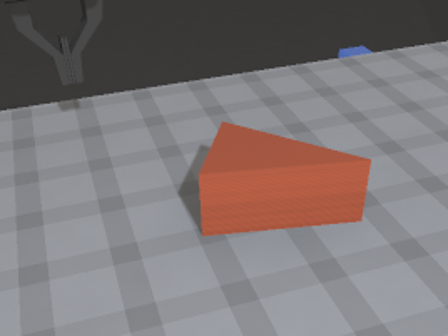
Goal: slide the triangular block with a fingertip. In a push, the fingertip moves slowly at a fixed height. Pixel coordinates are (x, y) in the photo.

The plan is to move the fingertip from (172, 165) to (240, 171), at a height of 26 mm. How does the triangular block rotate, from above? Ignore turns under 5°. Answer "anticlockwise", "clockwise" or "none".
none
